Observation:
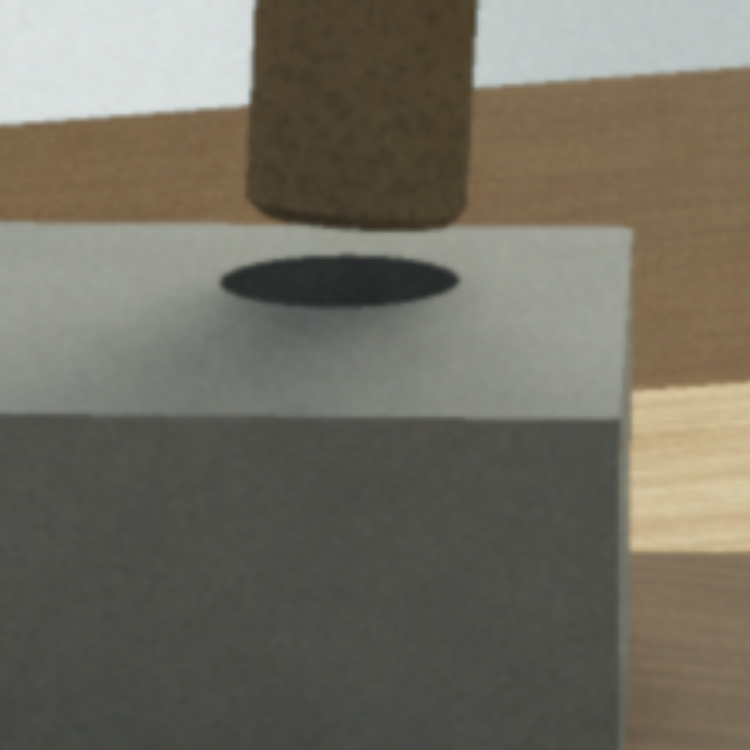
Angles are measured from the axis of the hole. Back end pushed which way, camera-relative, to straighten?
Toward the camera.
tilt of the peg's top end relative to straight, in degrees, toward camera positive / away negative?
-4°
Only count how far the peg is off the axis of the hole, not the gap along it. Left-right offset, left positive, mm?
-1.2 mm
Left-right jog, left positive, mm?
1.2 mm
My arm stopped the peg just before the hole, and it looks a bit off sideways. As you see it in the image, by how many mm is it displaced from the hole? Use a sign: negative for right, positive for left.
-1.2 mm
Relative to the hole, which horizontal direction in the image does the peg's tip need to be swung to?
Right
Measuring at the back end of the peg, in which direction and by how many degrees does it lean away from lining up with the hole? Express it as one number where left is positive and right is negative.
-4°
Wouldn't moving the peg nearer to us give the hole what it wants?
Yes
